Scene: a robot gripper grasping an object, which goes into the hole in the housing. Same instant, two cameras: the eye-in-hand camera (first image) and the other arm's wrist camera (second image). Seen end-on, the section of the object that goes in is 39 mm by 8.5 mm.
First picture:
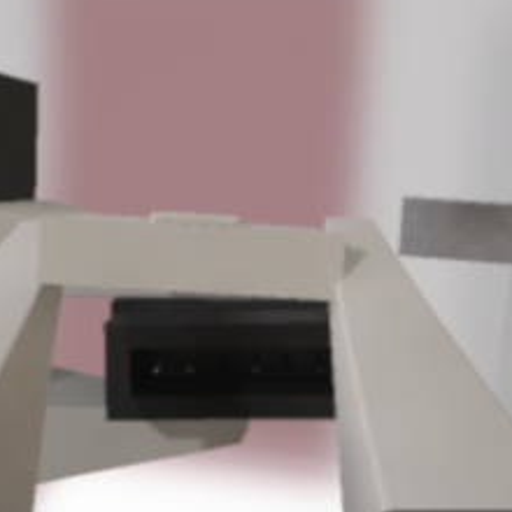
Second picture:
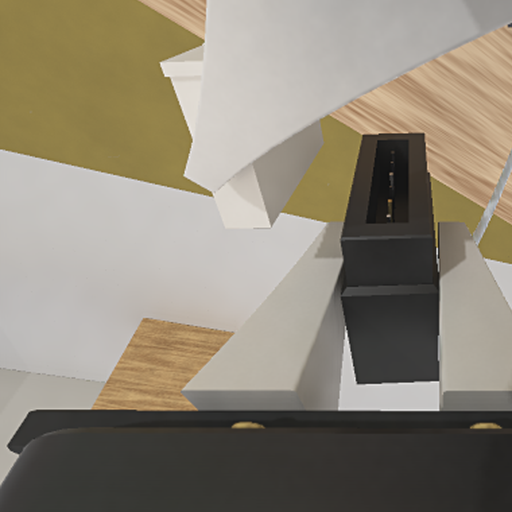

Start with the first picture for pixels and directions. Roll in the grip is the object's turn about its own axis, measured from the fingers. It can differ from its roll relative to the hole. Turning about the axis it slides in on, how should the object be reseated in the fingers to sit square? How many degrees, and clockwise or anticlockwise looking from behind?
4.1 degrees anticlockwise
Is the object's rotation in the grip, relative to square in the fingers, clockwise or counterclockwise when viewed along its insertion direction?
Clockwise
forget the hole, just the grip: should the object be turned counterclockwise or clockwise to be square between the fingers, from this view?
counterclockwise
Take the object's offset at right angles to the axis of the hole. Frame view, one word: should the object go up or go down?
down
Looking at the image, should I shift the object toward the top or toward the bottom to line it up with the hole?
Shift it toward the bottom of the image.
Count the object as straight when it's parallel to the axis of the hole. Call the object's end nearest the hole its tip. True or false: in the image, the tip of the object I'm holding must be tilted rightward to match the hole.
True
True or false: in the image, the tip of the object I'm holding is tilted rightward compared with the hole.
False
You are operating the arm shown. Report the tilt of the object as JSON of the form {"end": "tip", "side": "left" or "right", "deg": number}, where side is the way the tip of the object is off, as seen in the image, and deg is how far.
{"end": "tip", "side": "left", "deg": 3.0}
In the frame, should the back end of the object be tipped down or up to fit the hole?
down
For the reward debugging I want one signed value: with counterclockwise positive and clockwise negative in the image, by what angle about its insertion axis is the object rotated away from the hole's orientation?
-4.2°
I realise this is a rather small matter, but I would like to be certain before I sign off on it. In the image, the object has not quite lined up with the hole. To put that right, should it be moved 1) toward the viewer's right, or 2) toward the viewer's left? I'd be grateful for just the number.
1
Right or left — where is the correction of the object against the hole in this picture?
Right
